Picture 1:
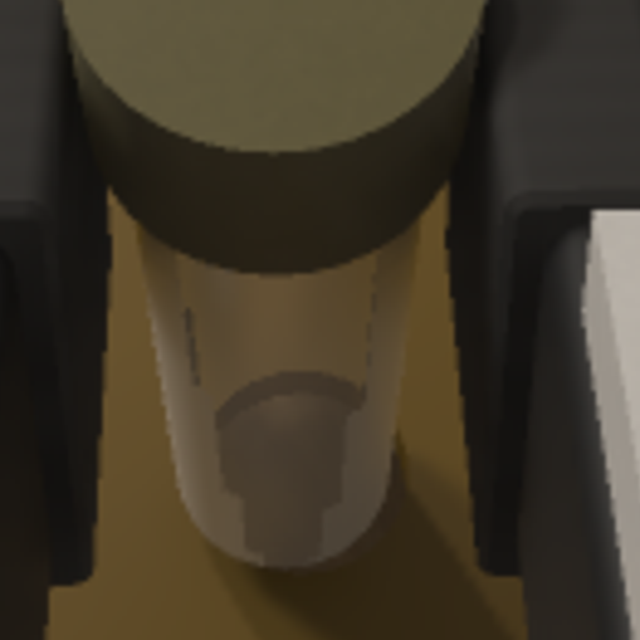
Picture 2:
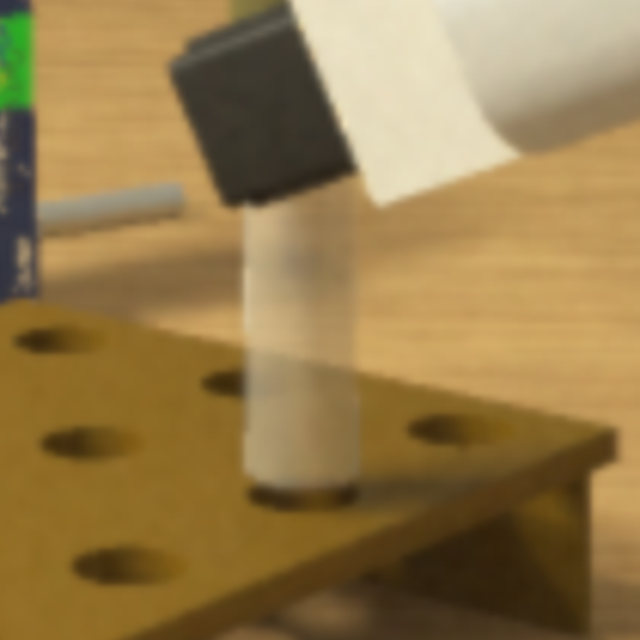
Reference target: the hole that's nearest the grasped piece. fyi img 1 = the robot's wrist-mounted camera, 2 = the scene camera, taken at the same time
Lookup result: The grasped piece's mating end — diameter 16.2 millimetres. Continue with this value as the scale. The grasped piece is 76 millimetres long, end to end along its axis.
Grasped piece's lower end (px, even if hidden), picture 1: (283, 469)
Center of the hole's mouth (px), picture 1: (301, 470)
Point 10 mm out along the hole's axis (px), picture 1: (302, 430)
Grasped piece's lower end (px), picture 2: (303, 477)
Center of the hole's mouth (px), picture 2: (302, 494)
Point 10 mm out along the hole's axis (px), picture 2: (301, 430)
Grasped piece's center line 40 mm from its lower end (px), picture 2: (299, 214)
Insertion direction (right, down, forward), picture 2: [0.05, 0.98, 0.18]
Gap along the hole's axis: 3 mm
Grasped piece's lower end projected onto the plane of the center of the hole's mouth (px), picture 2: (303, 498)
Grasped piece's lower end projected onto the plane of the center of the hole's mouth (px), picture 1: (283, 482)
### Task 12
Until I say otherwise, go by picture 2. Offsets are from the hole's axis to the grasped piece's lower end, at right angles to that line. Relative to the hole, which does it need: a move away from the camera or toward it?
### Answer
away
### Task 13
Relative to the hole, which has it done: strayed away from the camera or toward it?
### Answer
toward
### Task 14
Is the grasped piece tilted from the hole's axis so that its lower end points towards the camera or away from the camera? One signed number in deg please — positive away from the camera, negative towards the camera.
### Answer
0
